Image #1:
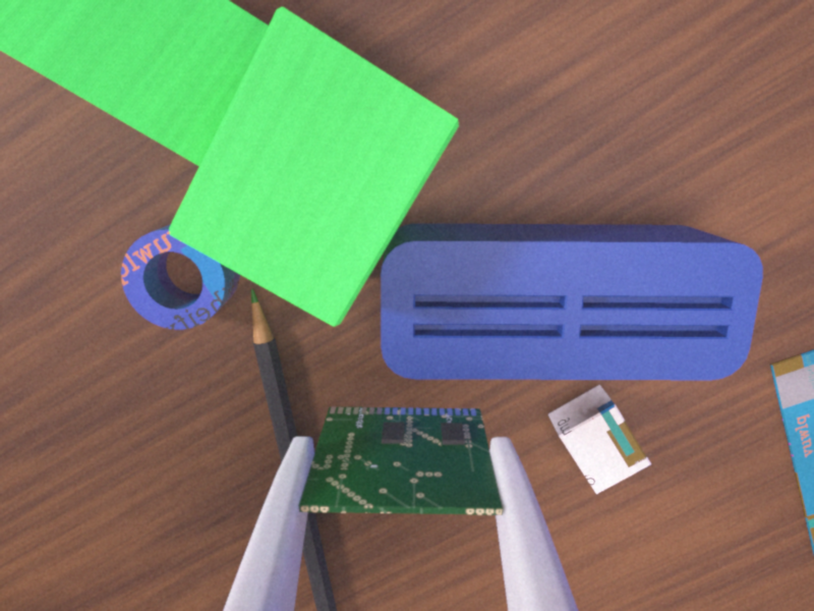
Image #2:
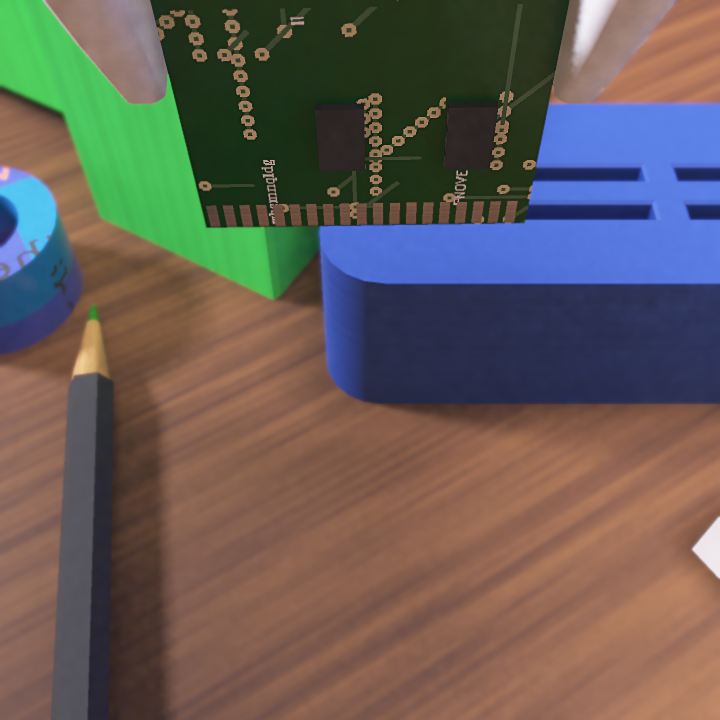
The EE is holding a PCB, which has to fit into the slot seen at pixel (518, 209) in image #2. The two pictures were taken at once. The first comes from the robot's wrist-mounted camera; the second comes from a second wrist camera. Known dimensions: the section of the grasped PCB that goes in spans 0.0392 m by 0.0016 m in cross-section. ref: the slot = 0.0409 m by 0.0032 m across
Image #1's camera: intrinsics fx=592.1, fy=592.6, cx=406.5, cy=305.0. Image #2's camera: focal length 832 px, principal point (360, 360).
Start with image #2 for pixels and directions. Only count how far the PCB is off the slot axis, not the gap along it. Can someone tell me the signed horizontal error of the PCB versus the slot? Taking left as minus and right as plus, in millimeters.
-20 mm

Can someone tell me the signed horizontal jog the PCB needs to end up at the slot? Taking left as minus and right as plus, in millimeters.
+20 mm

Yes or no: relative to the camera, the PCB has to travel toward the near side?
No

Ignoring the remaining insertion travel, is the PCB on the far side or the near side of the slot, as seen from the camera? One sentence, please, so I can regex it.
It is on the near side.
